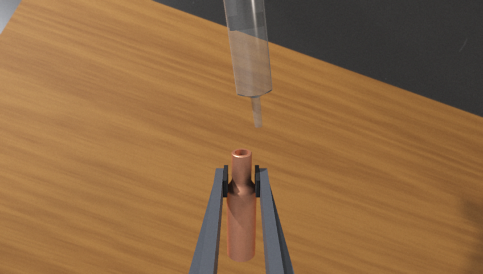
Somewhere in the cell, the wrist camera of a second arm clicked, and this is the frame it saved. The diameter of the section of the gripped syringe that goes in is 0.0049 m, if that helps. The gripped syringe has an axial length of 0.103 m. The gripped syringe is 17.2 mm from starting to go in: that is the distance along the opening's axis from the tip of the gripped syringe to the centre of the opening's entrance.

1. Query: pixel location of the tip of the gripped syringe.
(258, 126)
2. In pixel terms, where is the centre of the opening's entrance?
(241, 152)
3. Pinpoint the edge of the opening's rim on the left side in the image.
(234, 152)
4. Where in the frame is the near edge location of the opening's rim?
(241, 155)
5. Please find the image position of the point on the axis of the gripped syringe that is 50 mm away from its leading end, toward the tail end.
(246, 27)
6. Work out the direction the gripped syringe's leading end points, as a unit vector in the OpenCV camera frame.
[0.13, 0.92, 0.37]
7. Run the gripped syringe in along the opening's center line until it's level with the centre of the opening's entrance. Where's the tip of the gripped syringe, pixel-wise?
(258, 155)
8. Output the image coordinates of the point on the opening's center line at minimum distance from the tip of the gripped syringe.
(241, 123)
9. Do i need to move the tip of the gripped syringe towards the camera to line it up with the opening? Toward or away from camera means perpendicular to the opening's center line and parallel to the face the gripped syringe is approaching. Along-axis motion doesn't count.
No
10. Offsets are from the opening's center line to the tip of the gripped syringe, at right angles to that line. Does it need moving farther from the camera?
Yes.
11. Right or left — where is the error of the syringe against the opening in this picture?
Right
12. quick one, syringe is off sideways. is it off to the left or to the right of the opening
to the right
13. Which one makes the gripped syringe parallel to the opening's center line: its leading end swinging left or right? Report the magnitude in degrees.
Left, 8°
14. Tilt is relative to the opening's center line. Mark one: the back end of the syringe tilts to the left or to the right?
left
